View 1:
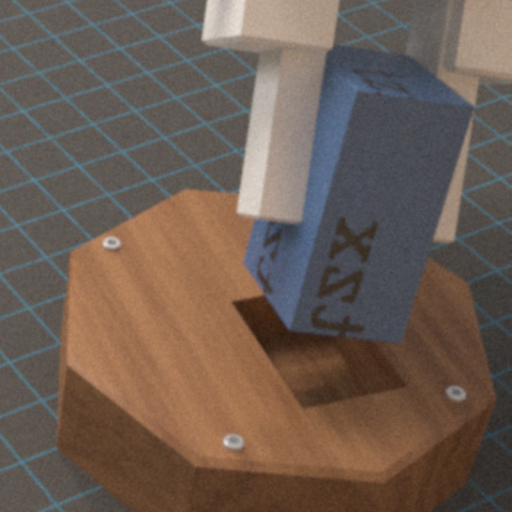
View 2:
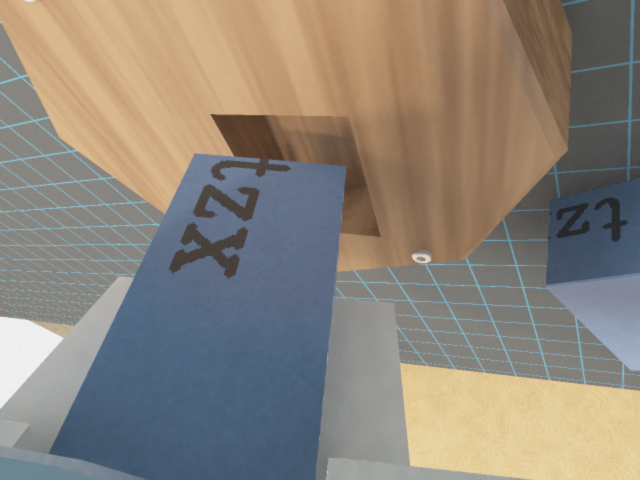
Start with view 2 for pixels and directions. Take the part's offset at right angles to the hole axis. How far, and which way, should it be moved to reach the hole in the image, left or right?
2 mm right

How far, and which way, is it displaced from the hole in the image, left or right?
2 mm left

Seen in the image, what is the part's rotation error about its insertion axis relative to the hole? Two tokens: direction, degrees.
clockwise 13

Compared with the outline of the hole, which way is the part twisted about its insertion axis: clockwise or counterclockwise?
It's twisted clockwise.

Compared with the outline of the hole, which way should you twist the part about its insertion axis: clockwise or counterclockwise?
Twist it counterclockwise.

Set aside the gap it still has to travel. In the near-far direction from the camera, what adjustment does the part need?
Move it nearer the camera.

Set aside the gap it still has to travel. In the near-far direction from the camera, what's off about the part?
It's too far from the camera.

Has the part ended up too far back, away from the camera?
Yes

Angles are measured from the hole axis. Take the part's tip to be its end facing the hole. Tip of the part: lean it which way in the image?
Right

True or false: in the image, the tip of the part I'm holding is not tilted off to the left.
False

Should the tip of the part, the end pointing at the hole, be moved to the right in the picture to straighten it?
Yes

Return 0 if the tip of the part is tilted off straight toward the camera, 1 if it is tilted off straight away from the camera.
1
